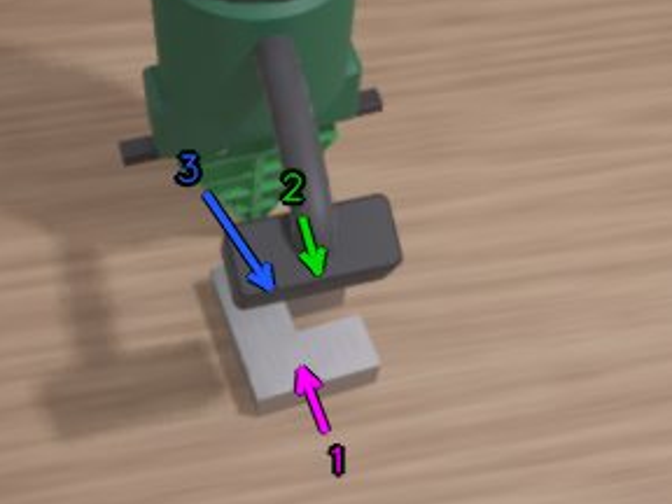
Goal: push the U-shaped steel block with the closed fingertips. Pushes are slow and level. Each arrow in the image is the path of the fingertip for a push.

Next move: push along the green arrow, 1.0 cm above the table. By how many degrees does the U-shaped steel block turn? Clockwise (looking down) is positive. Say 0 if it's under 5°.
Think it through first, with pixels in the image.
The push goes from (302, 219) to (317, 270).
In the image, it goes mostly down.
The center of mass is at (289, 326).
The push's line passes right of the center of mass.
Pushing down, right of the center of mass, turns it clockwise.
Answer: 9
